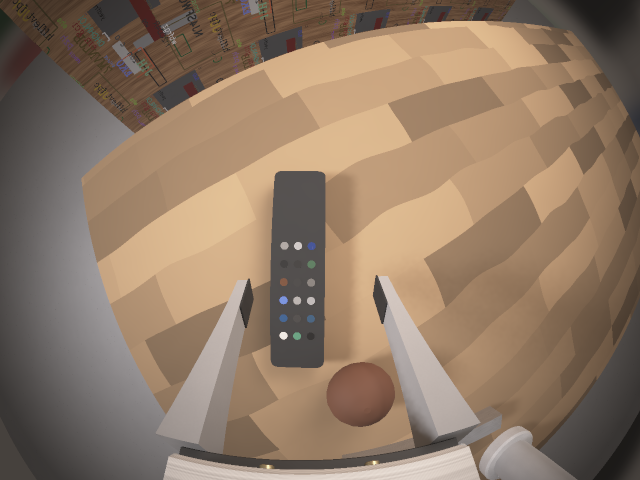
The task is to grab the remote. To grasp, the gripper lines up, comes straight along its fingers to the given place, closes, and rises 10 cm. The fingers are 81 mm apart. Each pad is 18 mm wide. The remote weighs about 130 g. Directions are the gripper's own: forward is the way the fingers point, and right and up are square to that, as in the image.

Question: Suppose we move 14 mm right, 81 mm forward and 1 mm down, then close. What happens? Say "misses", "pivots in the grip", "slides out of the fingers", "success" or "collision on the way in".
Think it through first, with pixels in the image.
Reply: Open fingertips: (283, 235) and (370, 233)
Their height above the table: 9 mm
Way in: a finger hits the remote at (282, 252).
Answer: collision on the way in

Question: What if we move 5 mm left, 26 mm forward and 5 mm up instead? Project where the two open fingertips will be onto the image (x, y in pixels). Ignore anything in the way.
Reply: (250, 260) and (360, 258)

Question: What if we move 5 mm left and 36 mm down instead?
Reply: (254, 326) and (362, 323)

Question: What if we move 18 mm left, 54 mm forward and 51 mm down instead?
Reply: (251, 295) and (337, 293)

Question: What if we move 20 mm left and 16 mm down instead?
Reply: (228, 305) and (343, 304)
